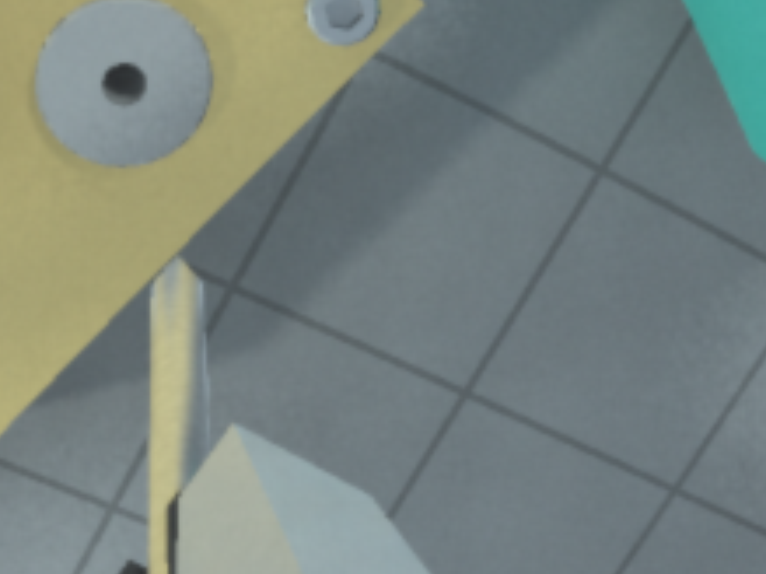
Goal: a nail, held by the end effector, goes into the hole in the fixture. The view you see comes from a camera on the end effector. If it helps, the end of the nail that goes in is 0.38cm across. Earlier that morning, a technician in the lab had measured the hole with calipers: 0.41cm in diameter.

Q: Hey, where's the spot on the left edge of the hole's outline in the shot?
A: [102, 88]
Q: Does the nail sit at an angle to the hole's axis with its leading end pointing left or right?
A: right
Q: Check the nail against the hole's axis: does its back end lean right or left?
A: left
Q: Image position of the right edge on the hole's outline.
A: [146, 81]
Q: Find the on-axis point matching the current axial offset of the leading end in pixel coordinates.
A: [139, 206]
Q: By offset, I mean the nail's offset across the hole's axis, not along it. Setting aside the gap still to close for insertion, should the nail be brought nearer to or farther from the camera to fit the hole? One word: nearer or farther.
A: nearer
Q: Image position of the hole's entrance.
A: [124, 84]
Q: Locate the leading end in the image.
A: [177, 260]
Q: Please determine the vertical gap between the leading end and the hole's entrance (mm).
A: 33.2 mm
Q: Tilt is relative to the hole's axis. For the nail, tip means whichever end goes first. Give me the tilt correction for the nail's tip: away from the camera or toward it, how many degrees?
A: Away from the camera, 2°
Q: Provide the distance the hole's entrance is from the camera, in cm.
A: 17.1 cm
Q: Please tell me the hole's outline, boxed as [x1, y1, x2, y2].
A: [101, 63, 146, 106]
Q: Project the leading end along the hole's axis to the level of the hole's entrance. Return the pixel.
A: [154, 129]
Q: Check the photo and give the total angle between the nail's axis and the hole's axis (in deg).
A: 4°
